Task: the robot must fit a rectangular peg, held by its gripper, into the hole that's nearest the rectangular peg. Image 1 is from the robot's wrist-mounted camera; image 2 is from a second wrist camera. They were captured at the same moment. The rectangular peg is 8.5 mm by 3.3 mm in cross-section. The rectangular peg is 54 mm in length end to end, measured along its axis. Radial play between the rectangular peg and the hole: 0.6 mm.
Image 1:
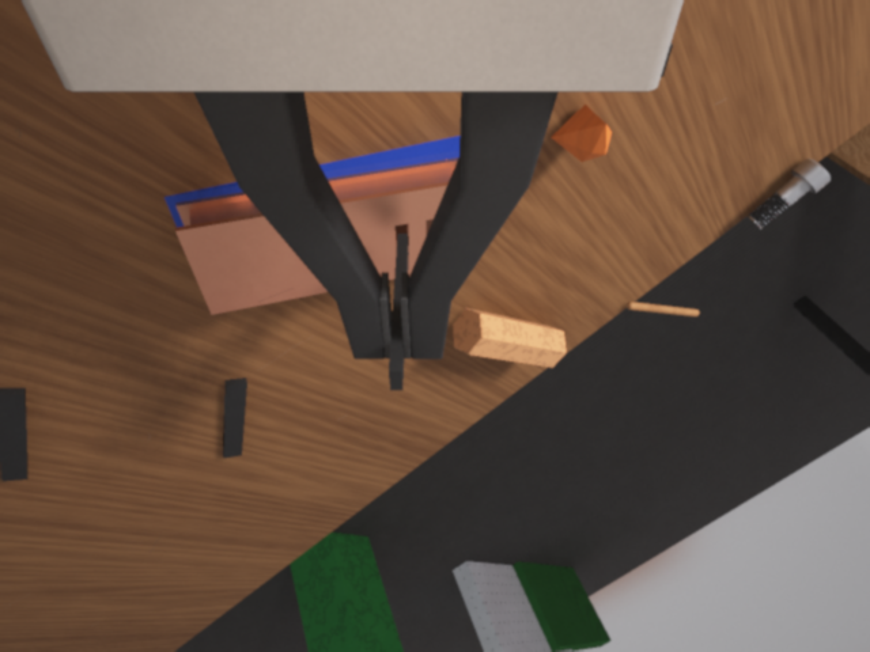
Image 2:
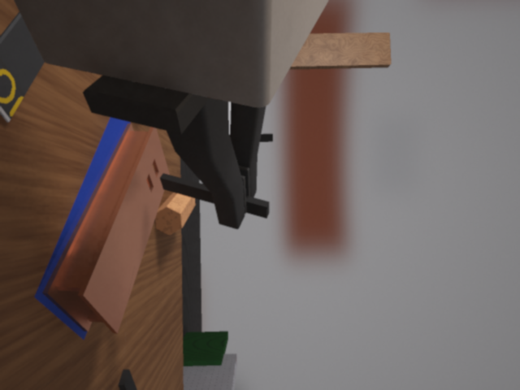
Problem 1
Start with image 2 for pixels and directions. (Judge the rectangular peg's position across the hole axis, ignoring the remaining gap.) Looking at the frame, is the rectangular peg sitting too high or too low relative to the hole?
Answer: Too high

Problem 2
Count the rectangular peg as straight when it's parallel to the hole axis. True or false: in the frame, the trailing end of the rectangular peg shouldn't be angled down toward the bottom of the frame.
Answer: True

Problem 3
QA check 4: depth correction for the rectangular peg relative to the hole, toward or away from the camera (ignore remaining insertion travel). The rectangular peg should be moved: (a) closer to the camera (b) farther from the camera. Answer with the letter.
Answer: b

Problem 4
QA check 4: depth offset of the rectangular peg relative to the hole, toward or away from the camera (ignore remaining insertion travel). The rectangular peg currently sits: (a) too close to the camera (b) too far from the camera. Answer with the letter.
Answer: a

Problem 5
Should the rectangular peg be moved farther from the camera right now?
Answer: Yes

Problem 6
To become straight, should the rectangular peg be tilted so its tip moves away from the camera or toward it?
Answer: It should be tilted so its tip moves toward the camera.
